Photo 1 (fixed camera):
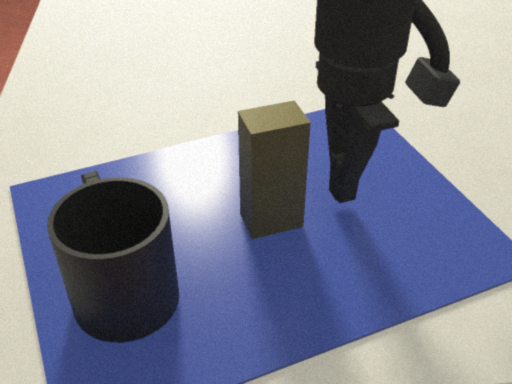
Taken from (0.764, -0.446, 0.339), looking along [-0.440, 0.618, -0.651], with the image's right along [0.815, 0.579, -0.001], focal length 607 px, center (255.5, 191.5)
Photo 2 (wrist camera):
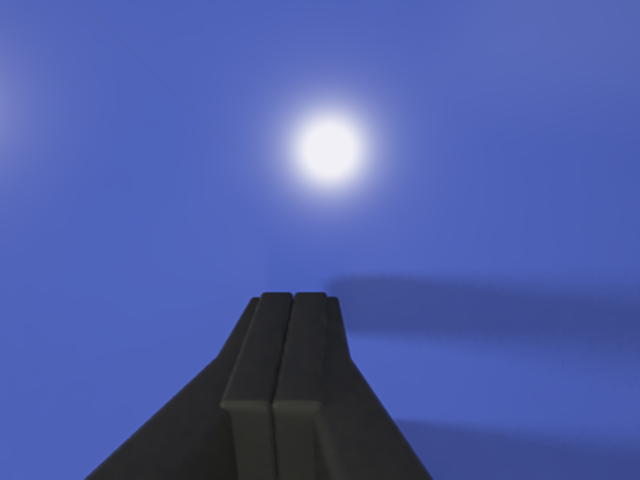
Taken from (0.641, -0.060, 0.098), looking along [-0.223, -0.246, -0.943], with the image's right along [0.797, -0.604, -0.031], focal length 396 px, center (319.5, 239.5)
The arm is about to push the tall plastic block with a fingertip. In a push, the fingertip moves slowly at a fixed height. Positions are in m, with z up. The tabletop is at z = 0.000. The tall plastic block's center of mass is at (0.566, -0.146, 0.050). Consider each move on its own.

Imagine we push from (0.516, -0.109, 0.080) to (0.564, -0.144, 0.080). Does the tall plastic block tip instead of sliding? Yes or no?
Yes

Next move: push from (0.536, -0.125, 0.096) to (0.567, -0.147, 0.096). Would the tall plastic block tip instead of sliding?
Yes.
